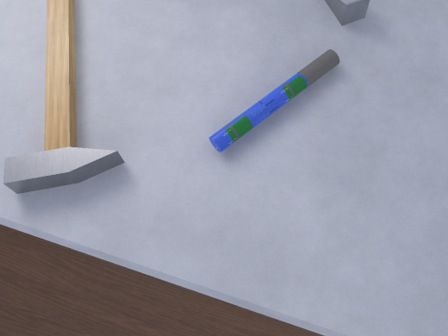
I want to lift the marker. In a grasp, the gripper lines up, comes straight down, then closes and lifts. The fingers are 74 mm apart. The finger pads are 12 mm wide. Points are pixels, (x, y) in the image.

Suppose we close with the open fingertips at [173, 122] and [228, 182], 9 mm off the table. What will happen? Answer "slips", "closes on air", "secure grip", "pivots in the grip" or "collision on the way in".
closes on air
